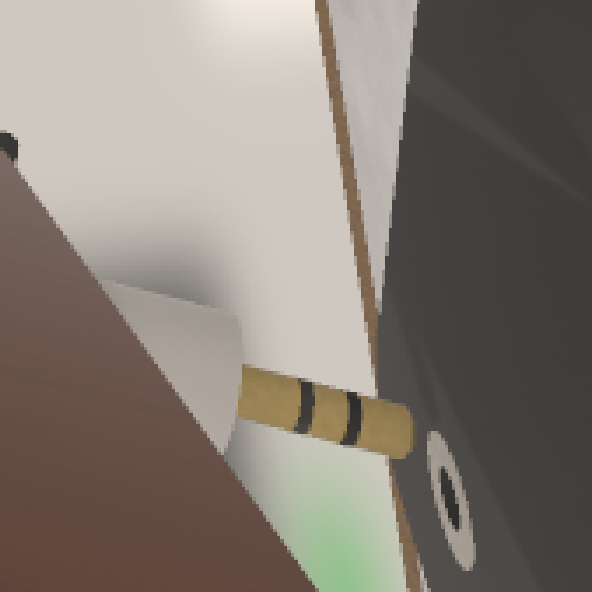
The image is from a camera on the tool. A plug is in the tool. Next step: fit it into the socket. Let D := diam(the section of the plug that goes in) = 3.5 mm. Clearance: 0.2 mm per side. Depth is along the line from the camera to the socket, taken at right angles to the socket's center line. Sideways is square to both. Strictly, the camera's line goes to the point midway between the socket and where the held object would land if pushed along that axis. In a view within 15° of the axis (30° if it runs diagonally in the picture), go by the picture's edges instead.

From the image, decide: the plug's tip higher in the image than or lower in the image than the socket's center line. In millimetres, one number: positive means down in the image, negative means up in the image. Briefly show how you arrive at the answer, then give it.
Tip at [408, 433], socket at [450, 498]
Gap along the axis ≈ 2.3 mm
Pushed straight in, it lands at [440, 430]
Its miss has a component of 68.9 px up in the image
Scale that way ≈ 16.71 px/mm
Offset = 68.9 / 16.71 = 4.1 mm
Final answer: -4.1

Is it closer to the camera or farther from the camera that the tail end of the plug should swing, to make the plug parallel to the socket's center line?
farther

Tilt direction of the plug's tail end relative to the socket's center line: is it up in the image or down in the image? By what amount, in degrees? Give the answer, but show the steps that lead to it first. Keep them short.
Tip at [408, 433]
10 mm back along its center line: [275, 399]
If it were straight, that would be at [271, 447]
The difference has a component of 45.9 px up in the image
At about 16.07 px/mm, that's 45.9 / 16.07 = 2.9 mm
Its tail end leans asin(2.9 / 10) = 17° that way, so its tip points down in the image
Final answer: up, 17°
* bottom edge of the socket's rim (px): [458, 531]
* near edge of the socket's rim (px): [457, 498]
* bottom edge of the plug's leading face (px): [408, 453]
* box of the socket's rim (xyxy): [439, 466, 461, 531]
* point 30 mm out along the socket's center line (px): [35, 539]
